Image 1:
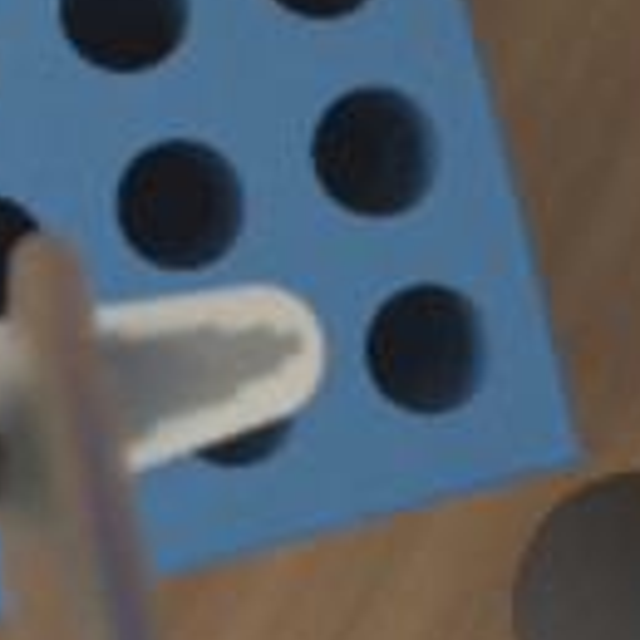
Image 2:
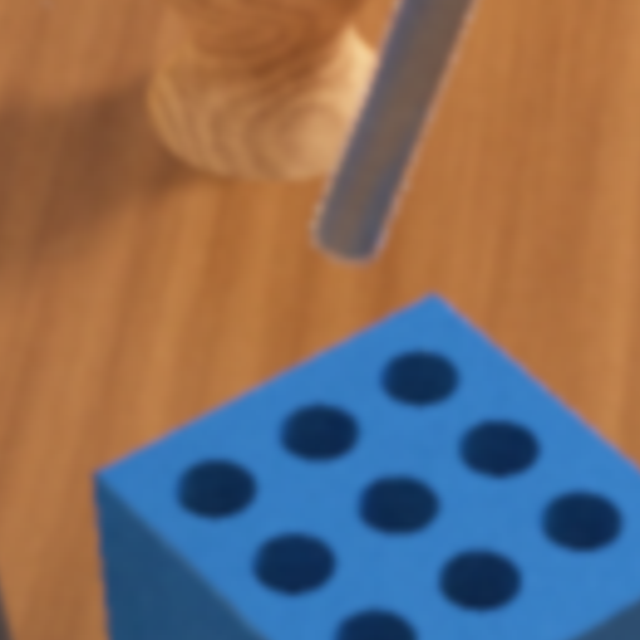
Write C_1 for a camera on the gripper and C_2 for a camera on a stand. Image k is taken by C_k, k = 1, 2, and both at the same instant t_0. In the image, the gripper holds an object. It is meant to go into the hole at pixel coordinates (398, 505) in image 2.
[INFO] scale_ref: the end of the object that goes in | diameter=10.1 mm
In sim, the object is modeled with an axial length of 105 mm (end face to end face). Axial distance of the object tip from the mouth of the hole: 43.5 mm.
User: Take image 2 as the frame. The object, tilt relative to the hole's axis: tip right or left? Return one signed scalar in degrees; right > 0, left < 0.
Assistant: -18.2
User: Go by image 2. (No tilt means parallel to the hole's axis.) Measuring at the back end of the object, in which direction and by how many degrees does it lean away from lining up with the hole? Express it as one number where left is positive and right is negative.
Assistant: -18.2°
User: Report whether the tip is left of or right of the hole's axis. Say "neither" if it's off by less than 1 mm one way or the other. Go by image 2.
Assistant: left
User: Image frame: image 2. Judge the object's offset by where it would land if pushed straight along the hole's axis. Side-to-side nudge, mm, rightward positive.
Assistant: 8 mm
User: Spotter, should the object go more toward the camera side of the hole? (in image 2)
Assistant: Yes
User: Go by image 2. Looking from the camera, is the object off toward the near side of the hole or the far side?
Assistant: Far side
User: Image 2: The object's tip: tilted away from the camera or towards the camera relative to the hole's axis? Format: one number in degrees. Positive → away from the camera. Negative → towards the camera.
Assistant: -7.8
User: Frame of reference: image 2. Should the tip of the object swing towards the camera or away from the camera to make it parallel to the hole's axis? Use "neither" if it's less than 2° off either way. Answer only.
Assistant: away
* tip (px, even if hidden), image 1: (261, 352)
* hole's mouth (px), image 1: (180, 205)
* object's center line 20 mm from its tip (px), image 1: (182, 371)
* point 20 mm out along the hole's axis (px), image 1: (192, 206)
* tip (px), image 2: (342, 246)
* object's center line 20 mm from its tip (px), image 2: (387, 130)
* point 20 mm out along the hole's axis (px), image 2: (398, 408)
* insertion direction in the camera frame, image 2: [-0.03, 0.67, 0.74]
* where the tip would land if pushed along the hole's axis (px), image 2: (346, 464)
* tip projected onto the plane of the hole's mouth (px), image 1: (222, 319)
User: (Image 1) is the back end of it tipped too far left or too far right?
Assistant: left
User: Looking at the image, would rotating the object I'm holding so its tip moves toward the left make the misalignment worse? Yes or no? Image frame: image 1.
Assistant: No
